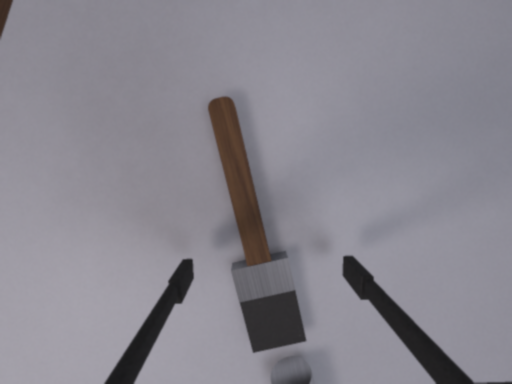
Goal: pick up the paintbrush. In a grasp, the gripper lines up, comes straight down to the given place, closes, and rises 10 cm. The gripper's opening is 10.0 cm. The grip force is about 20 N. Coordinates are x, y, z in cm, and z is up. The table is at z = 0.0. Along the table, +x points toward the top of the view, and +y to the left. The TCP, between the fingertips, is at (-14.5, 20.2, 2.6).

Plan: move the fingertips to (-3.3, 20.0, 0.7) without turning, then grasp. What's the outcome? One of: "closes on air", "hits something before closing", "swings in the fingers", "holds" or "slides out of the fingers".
holds
